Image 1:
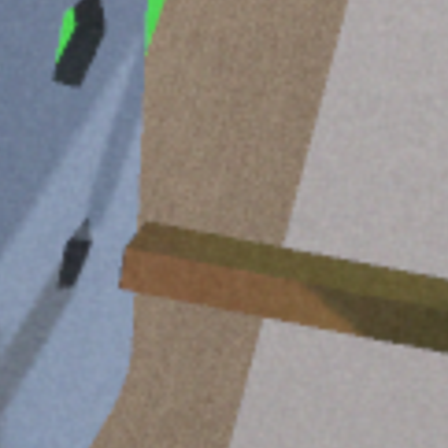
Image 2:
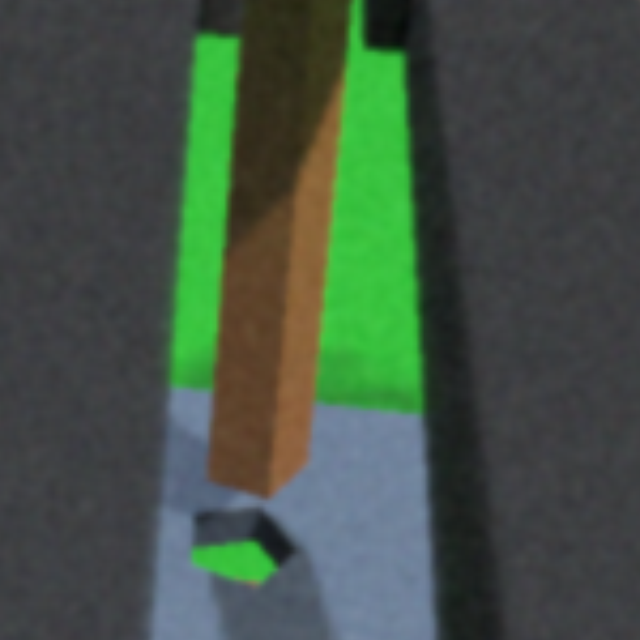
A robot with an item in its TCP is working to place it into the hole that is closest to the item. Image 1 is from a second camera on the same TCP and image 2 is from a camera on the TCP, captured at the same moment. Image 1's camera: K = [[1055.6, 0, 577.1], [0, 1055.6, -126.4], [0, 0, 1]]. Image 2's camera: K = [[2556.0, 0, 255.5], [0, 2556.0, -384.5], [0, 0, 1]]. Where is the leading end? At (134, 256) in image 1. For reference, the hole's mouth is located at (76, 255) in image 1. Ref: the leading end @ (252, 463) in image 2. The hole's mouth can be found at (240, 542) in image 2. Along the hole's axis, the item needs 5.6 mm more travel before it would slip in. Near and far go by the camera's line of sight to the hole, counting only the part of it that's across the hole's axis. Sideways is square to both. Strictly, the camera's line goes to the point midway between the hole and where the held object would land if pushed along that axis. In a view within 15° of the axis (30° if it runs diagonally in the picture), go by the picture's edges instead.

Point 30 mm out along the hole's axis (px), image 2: (291, 179)
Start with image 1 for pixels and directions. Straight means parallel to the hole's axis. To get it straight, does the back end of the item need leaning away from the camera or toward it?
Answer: Away from the camera
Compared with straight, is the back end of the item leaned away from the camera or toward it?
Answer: Toward the camera
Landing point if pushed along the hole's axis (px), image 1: (83, 247)
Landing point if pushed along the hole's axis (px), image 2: (243, 526)
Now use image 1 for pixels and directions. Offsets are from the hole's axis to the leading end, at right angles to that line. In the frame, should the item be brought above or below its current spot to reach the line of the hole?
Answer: Below
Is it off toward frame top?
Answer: Yes
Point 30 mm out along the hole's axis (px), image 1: (352, 307)
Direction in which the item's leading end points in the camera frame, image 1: [-0.98, -0.16, 0.07]
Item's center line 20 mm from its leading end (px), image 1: (313, 291)
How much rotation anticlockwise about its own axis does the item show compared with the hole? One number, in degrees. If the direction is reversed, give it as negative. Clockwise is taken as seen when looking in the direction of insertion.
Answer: 1
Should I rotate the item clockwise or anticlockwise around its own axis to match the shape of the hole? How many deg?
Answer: 1° clockwise
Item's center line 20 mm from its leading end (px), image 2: (271, 232)
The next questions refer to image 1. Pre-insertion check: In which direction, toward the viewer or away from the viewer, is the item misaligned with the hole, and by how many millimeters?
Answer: Away from the viewer, 1.2 mm
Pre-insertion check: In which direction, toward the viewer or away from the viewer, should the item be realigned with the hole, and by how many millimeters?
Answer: Toward the viewer, 1.2 mm
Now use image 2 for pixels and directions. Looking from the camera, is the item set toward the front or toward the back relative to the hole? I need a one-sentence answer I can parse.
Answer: It is set toward the back.
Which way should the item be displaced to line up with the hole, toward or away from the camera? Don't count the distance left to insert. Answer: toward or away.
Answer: toward
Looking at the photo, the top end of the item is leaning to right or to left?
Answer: left
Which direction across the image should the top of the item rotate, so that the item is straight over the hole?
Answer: Right
